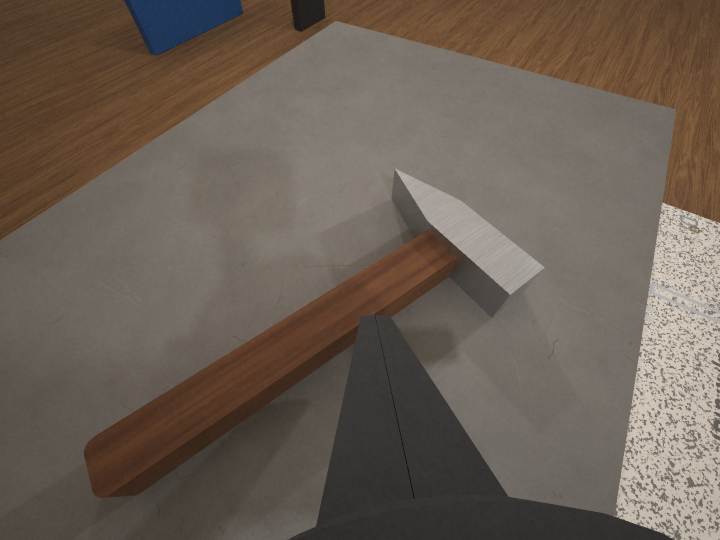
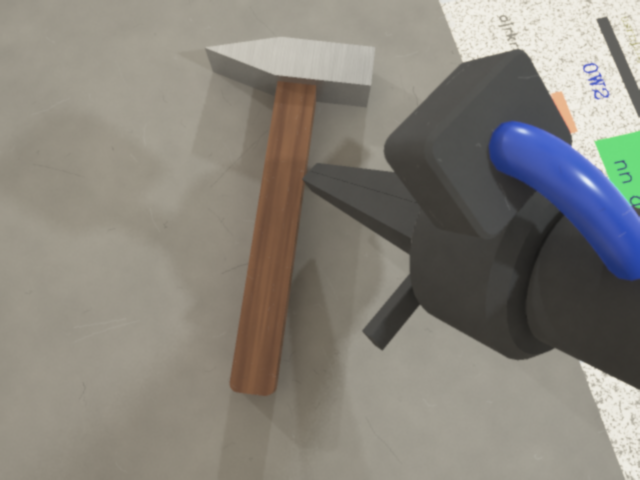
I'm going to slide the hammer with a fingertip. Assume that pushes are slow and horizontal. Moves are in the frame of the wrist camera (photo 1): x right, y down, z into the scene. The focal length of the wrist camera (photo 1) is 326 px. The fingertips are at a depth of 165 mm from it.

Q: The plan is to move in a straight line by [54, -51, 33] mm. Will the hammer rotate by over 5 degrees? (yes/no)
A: no

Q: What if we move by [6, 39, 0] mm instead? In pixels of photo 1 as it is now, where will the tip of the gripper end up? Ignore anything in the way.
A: [387, 400]

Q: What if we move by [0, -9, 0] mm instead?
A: [374, 306]

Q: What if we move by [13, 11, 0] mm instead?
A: [400, 345]
